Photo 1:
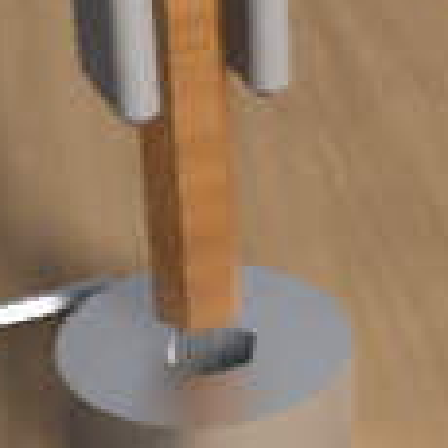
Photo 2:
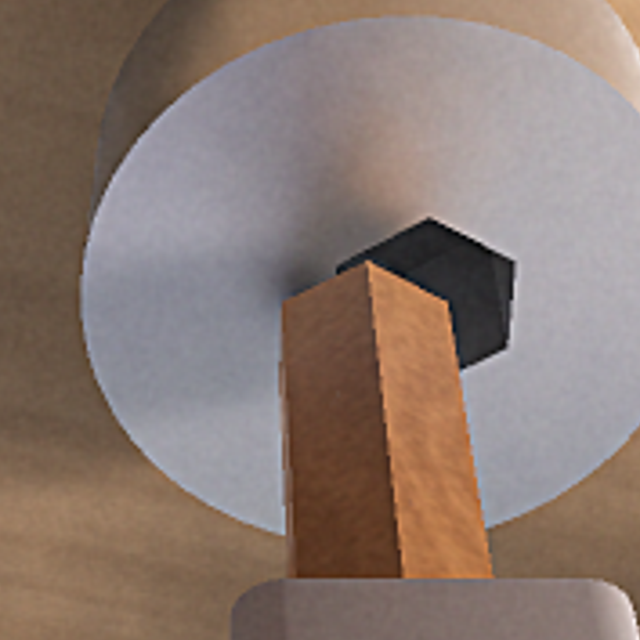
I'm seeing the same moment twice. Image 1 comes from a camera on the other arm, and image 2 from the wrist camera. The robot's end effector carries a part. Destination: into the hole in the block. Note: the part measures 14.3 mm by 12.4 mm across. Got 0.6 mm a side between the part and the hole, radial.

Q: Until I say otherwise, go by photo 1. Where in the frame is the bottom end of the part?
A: [197, 312]
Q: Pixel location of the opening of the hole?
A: [211, 347]
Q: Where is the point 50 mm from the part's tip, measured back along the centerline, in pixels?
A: [178, 23]
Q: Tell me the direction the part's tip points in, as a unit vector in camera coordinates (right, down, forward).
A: [0.06, 0.82, 0.56]
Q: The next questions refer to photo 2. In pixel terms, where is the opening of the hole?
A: [424, 307]
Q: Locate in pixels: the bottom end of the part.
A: [361, 337]
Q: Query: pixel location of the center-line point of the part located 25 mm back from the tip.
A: [383, 552]
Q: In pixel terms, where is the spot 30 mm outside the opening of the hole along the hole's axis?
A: [454, 558]
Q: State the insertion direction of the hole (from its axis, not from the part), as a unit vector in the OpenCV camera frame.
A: [0.02, -0.69, 0.72]
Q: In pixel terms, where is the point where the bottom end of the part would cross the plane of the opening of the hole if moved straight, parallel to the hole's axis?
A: [358, 309]
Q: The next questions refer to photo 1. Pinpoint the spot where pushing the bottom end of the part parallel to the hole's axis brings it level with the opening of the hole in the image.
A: [199, 332]
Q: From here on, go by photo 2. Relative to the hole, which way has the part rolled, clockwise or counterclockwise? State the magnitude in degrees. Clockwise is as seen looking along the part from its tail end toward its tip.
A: Clockwise, 2°
